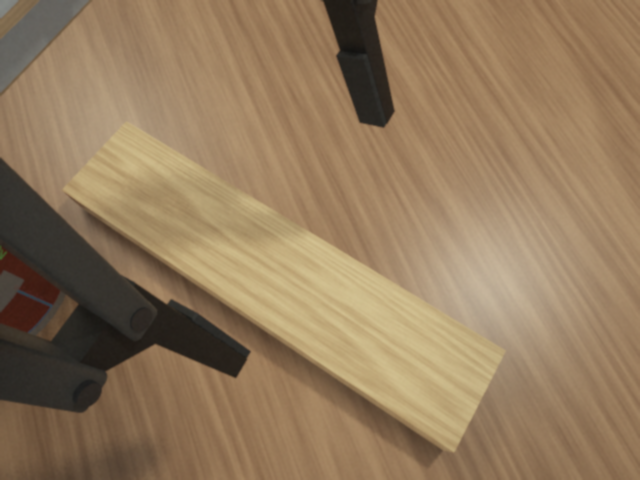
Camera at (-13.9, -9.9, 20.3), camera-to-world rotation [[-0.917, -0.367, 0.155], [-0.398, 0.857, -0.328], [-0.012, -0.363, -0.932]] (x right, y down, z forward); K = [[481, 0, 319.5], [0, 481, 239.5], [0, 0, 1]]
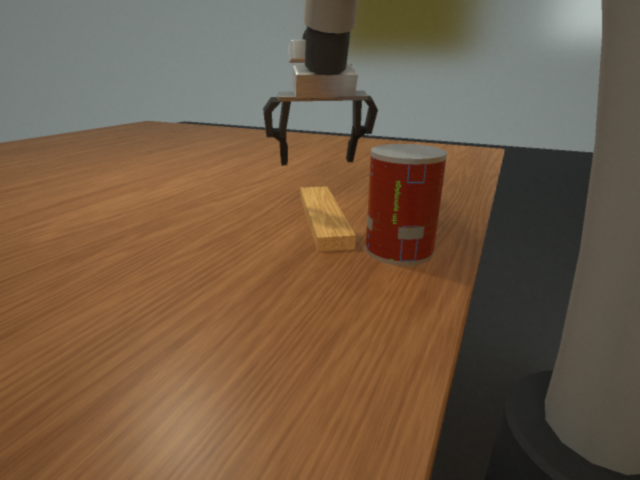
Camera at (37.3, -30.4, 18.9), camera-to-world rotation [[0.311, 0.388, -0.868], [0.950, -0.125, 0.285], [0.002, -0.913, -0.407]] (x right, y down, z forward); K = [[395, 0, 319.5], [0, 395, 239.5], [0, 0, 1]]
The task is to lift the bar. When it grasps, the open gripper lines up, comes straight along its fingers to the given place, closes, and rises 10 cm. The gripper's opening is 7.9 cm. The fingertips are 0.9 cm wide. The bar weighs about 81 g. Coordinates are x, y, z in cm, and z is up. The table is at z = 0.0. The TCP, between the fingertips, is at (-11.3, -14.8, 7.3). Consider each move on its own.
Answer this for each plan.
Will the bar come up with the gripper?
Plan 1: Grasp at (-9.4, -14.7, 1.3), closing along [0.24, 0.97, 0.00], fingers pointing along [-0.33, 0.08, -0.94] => Yes
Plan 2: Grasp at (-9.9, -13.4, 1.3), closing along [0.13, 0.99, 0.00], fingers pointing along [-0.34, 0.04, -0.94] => Yes
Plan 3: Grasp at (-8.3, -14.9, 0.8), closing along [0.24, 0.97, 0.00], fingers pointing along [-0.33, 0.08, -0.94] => Yes
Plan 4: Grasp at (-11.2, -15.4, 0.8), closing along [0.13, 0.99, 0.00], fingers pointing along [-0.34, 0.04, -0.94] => Yes
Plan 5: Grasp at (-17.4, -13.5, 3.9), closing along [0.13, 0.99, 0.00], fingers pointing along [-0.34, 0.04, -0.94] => No
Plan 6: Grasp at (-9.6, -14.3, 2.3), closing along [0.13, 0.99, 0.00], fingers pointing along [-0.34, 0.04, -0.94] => No
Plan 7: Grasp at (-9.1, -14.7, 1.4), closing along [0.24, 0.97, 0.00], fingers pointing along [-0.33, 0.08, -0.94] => Yes
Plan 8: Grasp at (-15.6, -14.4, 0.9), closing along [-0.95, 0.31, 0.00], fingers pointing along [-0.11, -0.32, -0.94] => No
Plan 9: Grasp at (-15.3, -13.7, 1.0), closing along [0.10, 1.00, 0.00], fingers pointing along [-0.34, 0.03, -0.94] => Yes
